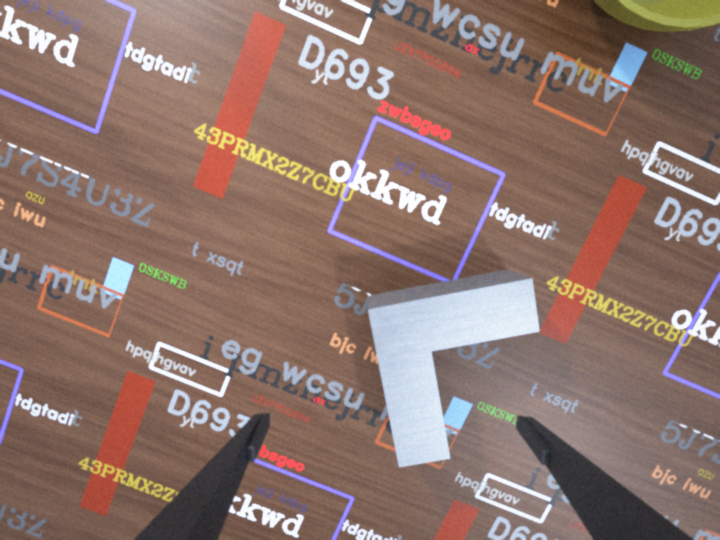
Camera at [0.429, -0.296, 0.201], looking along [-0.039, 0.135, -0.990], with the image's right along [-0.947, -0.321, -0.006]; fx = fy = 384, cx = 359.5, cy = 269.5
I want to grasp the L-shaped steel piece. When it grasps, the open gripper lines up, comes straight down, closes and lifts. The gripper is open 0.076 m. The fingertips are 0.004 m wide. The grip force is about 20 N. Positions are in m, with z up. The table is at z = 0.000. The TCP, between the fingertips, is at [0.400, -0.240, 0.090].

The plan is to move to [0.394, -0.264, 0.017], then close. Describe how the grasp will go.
A finger hits the L-shaped steel piece on the way in.

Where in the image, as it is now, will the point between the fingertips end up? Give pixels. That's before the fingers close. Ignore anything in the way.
[408, 301]

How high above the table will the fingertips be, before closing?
0.017 m

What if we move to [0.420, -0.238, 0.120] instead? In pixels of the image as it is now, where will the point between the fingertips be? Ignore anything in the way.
[320, 471]

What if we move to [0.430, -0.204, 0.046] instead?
[293, 419]

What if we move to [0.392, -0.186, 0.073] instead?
[361, 531]

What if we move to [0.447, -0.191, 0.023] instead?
[259, 408]
